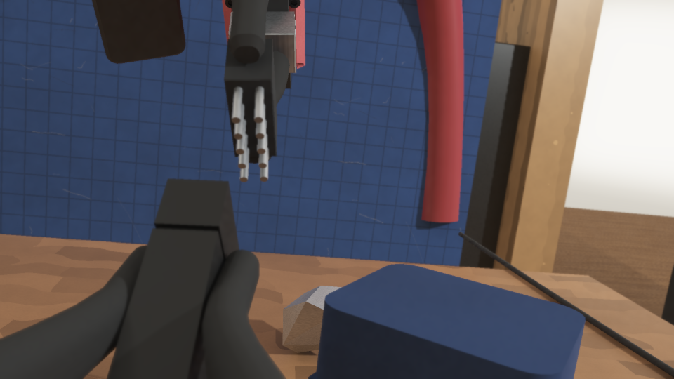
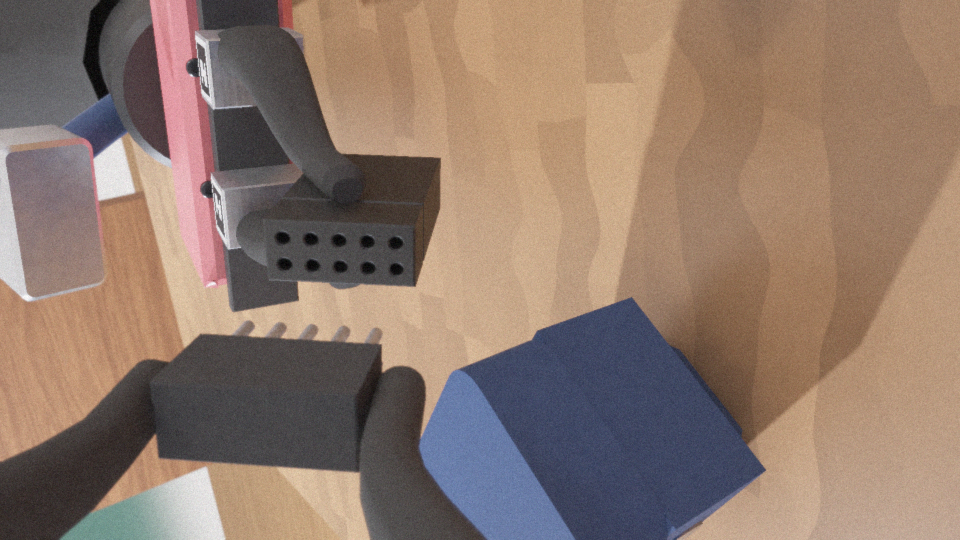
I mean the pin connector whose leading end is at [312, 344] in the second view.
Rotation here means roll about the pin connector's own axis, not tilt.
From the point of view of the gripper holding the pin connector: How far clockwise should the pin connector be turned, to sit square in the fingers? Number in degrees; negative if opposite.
0
